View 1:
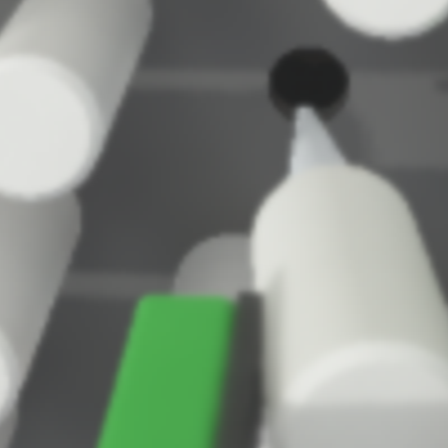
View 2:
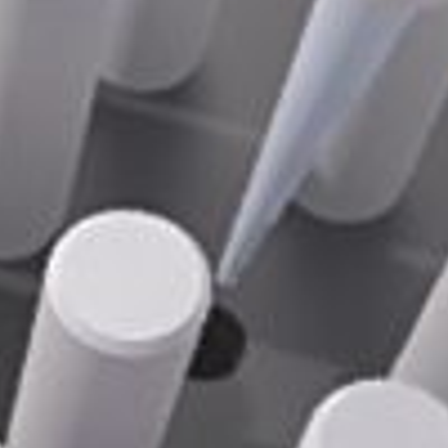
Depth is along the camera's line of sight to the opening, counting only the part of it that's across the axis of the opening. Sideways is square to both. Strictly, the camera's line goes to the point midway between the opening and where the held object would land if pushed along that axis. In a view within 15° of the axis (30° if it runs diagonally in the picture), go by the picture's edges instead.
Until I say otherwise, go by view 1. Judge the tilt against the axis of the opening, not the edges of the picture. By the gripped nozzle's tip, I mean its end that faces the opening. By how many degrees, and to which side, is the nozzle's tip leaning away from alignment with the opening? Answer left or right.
4 degrees, left
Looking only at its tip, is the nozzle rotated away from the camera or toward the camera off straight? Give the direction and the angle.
Away from the camera, 4°
